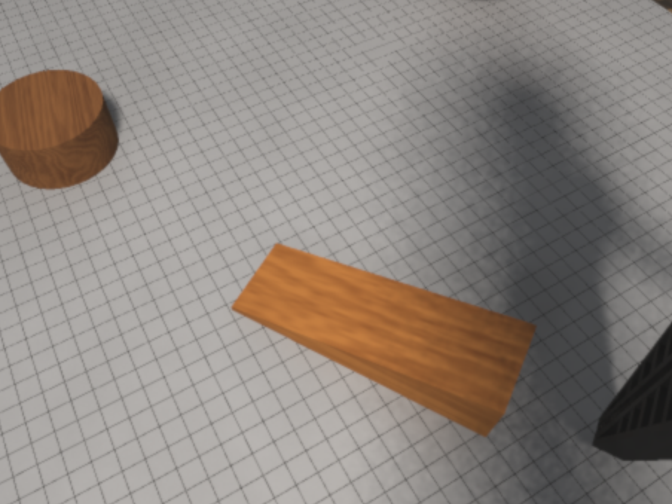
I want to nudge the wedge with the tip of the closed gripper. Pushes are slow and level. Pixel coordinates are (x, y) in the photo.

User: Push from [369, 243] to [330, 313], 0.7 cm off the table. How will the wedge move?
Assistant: It slides, and turns counterclockwise by about 25° (seen from above).
